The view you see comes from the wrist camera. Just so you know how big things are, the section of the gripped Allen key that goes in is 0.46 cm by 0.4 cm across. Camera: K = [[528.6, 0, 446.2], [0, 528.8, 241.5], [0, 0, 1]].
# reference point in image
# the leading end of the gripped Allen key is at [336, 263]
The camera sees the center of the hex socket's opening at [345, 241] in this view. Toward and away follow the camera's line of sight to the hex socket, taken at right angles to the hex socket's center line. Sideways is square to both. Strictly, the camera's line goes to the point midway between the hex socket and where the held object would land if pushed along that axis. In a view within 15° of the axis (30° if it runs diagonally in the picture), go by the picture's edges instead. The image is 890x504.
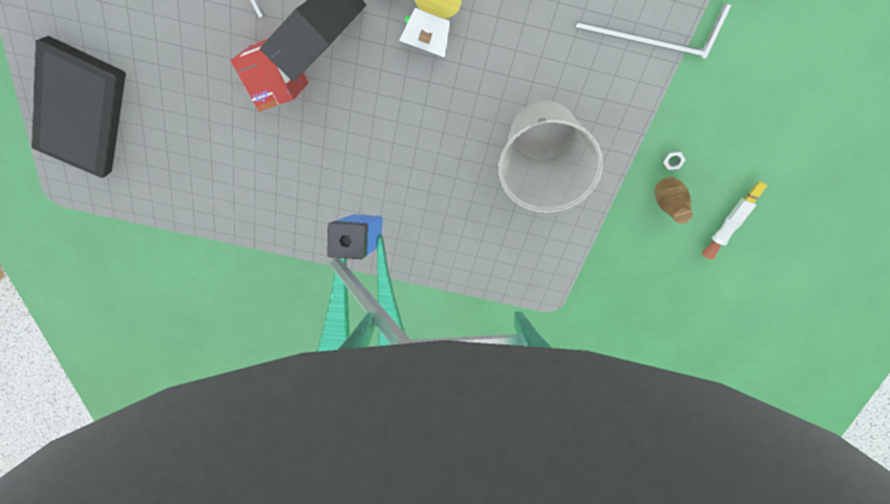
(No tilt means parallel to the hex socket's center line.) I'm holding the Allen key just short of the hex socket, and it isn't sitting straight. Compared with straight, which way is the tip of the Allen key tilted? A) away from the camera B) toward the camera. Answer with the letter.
A
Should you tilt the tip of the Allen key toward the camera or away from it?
toward
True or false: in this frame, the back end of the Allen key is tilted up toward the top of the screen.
False
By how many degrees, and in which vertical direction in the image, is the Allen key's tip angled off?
16° up
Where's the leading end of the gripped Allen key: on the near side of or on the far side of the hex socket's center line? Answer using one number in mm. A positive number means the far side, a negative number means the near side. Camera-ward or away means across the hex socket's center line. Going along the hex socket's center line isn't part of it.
7.0
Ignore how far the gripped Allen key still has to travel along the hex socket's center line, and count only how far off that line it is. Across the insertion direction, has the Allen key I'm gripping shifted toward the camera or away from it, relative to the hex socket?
It has shifted away from the camera.
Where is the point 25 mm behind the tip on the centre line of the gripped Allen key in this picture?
[350, 281]
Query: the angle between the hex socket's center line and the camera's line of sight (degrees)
17
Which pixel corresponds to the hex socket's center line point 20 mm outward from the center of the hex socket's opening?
[329, 249]
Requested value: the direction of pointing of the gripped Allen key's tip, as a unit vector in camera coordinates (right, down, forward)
[-0.38, -0.19, 0.91]
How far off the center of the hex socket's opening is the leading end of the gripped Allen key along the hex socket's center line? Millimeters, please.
1.0 mm
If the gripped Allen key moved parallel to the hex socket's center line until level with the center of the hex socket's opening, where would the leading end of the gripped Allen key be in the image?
[336, 262]
